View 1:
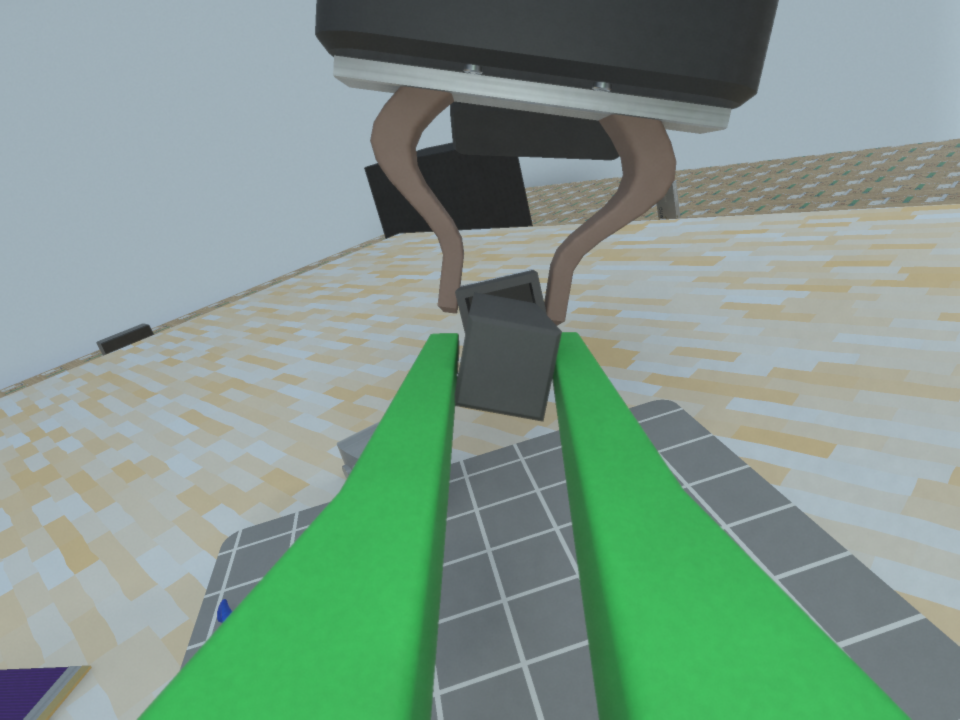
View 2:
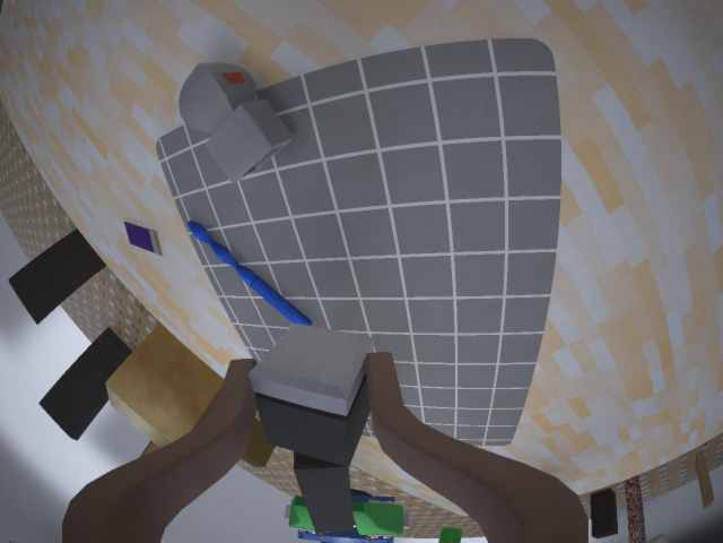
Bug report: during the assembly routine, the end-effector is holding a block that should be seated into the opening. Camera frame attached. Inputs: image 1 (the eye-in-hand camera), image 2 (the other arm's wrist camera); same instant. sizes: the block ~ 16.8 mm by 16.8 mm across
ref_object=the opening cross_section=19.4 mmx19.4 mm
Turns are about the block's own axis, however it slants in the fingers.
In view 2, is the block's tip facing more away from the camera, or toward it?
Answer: Toward
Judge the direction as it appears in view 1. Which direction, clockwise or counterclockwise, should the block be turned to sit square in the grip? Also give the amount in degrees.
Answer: Counterclockwise, 11°
